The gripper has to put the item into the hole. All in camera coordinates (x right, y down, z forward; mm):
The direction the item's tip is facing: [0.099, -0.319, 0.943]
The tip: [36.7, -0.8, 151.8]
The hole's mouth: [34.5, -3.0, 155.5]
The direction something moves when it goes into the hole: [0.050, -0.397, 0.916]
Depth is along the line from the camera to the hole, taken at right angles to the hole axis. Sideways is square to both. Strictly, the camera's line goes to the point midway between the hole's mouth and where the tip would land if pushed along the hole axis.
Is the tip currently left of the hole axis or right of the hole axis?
right
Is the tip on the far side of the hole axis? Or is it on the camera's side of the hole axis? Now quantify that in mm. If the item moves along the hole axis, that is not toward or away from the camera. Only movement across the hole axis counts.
far side, 2 mm
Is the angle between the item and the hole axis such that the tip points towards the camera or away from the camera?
away
